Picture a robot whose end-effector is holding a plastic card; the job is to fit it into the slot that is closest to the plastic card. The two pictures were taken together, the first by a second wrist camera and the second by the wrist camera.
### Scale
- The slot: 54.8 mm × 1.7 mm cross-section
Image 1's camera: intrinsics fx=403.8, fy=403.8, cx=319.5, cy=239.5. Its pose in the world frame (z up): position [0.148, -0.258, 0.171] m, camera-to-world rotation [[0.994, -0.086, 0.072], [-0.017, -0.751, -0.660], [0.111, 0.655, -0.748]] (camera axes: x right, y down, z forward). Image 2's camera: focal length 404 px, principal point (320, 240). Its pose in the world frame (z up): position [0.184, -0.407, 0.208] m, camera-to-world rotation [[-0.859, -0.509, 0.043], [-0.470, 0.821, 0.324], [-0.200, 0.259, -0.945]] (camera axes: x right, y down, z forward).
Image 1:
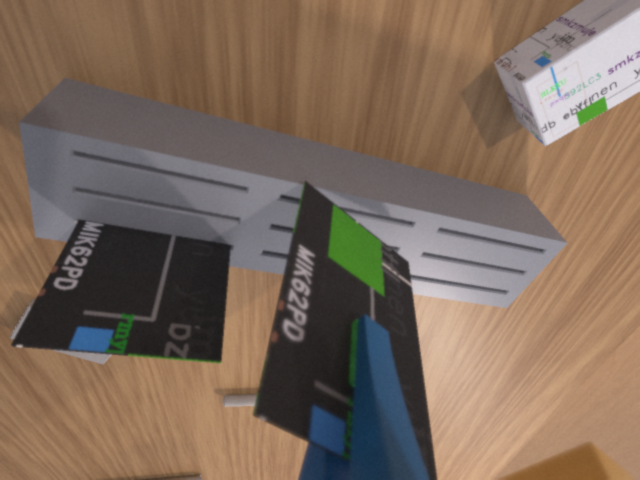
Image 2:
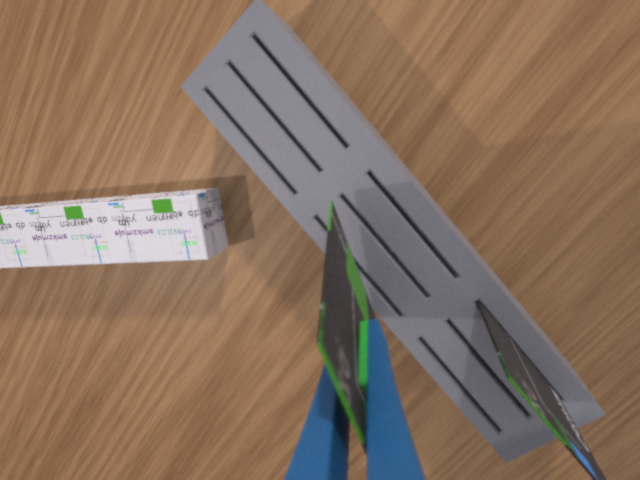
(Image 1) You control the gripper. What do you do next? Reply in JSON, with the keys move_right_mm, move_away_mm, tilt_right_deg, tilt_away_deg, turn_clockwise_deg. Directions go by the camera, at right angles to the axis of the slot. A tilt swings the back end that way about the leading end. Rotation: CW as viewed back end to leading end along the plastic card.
{"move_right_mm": -2.2, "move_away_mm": -3.3, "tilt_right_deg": 10, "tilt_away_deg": 5, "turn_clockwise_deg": -22}
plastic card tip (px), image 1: (359, 224)
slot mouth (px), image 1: (349, 211)
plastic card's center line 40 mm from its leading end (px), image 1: (358, 303)
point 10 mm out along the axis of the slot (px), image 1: (354, 228)
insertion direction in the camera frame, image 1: [-0.11, -0.65, 0.75]
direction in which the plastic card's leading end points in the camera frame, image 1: [0.08, -0.62, 0.78]
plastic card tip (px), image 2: (354, 262)
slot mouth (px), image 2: (358, 267)
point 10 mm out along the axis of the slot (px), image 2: (355, 275)
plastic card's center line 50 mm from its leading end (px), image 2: (358, 339)
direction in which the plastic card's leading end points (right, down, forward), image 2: [0.05, -0.39, 0.92]
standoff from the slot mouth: 5 mm
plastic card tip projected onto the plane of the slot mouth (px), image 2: (355, 258)
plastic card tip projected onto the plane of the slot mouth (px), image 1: (357, 216)

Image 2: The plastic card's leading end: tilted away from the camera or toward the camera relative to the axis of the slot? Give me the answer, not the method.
toward

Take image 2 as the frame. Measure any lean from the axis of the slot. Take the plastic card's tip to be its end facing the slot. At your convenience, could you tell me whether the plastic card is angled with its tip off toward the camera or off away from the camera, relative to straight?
Toward
